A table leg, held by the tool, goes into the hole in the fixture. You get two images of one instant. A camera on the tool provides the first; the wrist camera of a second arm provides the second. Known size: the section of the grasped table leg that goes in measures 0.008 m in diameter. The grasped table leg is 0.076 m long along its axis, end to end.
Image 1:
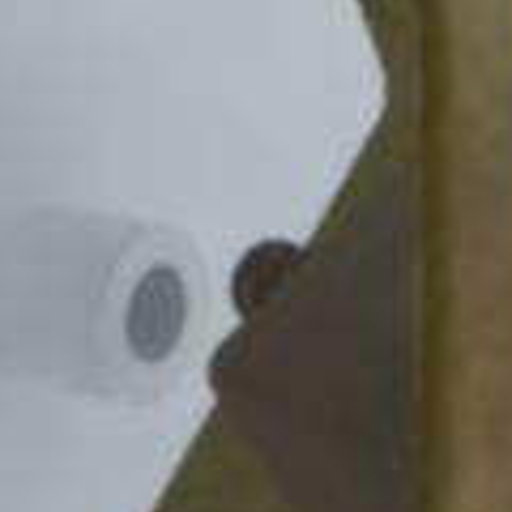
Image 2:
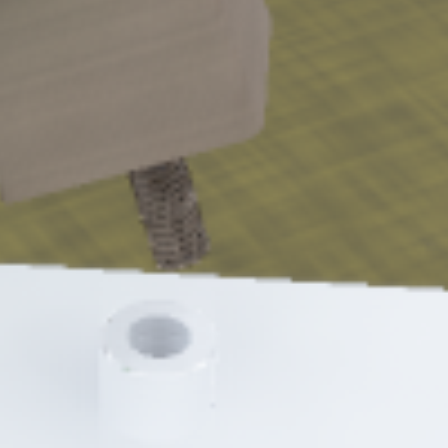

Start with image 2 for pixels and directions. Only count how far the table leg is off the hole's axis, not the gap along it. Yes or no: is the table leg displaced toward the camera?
No
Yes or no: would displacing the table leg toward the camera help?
Yes
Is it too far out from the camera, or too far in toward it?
Too far out from the camera, 3.9 mm.
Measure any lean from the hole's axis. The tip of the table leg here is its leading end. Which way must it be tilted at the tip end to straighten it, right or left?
left
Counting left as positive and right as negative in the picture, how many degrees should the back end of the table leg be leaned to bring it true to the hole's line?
-19°
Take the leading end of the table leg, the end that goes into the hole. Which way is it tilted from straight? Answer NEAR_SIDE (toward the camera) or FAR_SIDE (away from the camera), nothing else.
NEAR_SIDE
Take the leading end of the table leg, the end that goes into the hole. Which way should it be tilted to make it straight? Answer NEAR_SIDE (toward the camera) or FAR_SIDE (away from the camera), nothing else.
FAR_SIDE
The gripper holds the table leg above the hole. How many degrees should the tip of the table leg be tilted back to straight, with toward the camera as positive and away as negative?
-7°
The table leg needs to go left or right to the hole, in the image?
Left
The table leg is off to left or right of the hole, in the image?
Right
